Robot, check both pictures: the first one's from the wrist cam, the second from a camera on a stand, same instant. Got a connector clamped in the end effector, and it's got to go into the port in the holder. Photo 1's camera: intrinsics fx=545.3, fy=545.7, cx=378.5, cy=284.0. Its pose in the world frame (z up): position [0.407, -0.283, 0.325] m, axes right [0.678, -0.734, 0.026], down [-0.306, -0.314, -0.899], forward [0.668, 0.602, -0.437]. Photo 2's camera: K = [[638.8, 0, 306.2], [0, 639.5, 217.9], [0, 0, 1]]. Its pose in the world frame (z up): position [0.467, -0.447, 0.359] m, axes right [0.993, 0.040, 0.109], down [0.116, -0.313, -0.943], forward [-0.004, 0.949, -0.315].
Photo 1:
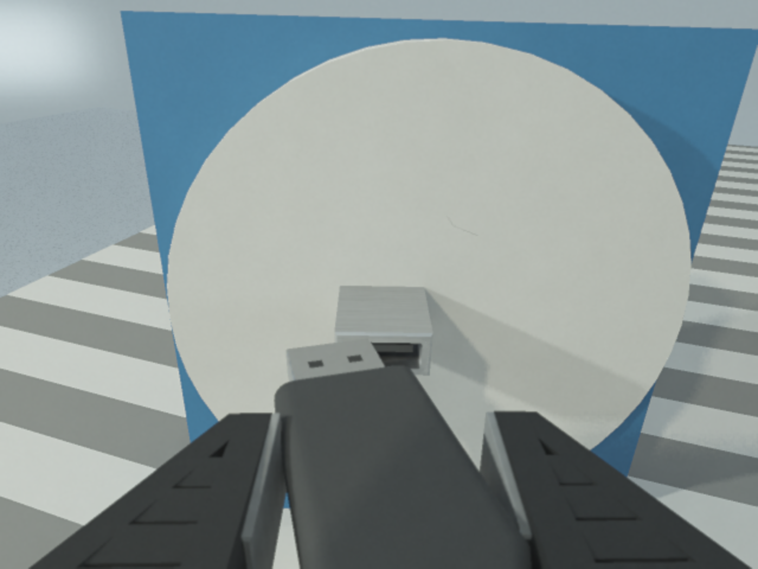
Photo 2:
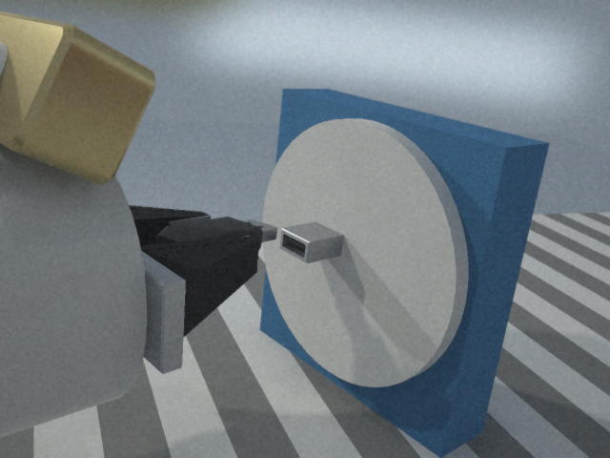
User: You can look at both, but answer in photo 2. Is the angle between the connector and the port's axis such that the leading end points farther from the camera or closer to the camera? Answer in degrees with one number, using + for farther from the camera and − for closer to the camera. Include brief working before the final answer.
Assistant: Leading end at (263, 229)
20 mm back along its center line: (227, 236)
If it were straight, that would be at (216, 237)
The difference has a component of 8.9 px closer to the camera
At about 1.65 px/mm, that's 8.9 / 1.65 = 5.4 mm
Its tail end leans asin(5.4 / 20) = 16° that way, so its leading end points farther from the camera
Final answer: +16
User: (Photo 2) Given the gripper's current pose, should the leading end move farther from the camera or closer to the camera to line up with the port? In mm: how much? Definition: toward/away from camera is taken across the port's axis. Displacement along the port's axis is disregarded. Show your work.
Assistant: Photo 2: leading end at (263, 229), port at (293, 245)
Photo 1: leading end at (328, 356), port at (383, 355)
Let g be the gap along the axis, d the offset away from photo 2's camera, and s the offset downward in photo 2
s ≈ -7.8 mm
In photo 2 it looks 9.2 mm out along the axis: 0.78 g + 0.63 d + 0.01 s = 9.2
In photo 1 it looks -7.8 mm across the axis (right is positive): -0.92 d + 0.39 s = -7.8
Solving: g = 7.7 mm, d = 5.2 mm
Final answer: 5.2 mm closer
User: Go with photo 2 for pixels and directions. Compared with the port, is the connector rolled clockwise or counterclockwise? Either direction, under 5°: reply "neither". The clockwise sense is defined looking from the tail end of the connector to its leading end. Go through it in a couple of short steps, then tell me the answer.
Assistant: Across its leading end, its midline runs from (263, 235) to (264, 223)
Matched to the port, that would run from (262, 235) to (264, 223)
So it's rolled about 1° counterclockwise
Final answer: neither
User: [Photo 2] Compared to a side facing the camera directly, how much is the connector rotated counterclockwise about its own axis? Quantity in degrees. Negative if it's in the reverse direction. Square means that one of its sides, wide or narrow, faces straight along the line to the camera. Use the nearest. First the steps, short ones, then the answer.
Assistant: Across its leading end, its midline runs from (263, 235) to (264, 223)
Square to the camera, that would run from (265, 235) to (262, 222)
So it's rolled about 24° clockwise
Final answer: -24
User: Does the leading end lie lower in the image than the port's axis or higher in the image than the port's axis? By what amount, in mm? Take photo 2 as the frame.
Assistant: 7.8 mm higher
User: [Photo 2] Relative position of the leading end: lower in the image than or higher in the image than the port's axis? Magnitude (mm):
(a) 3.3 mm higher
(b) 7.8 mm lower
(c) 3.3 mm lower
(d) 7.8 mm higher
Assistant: d
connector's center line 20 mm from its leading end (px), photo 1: (361, 439)
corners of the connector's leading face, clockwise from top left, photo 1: (285, 348), (368, 337), (369, 364), (287, 376)
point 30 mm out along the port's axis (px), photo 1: (388, 505)
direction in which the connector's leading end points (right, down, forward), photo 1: [-0.27, -0.34, 0.90]
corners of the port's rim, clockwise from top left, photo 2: (283, 233), (305, 245), (304, 258), (282, 246)
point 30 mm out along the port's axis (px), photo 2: (223, 260)
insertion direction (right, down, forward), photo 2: [0.75, -0.13, 0.65]
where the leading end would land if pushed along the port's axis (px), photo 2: (280, 226)
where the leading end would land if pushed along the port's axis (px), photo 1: (332, 329)
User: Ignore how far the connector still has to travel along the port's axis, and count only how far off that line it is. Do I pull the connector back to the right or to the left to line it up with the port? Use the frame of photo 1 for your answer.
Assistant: right
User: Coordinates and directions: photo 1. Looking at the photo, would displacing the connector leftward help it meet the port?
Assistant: No
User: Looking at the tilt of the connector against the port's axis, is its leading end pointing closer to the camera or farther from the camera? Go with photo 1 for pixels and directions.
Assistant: farther
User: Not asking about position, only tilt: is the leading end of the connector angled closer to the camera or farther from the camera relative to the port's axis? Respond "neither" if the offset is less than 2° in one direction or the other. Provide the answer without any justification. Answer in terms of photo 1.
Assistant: farther
